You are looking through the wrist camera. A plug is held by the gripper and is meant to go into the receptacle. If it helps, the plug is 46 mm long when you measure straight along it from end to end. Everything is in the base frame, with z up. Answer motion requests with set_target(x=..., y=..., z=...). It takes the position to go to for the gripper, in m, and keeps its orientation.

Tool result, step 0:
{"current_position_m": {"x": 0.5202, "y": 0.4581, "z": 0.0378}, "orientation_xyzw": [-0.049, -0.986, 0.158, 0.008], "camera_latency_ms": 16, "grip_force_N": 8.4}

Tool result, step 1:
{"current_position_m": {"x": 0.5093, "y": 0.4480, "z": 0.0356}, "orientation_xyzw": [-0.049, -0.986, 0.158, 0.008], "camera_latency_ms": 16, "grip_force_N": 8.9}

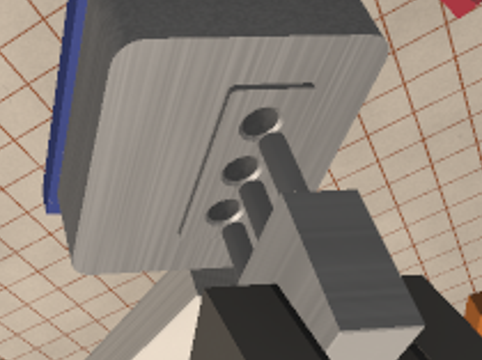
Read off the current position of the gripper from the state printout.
{"x": 0.5093, "y": 0.4480, "z": 0.0356}

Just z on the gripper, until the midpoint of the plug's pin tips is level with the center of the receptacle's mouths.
set_target(x=0.5093, y=0.4480, z=0.0303)

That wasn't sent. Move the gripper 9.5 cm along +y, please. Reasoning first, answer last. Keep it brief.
Now at {"x": 0.5093, "y": 0.4480, "z": 0.0356}
Move by {"x": 0.0000, "y": 0.0950, "z": 0.0000}
x: 0.5093 + 0.0000 = 0.5093
y: 0.4480 + 0.0950 = 0.5430
z: 0.0356 + 0.0000 = 0.0356
Final answer: set_target(x=0.5093, y=0.5430, z=0.0356)
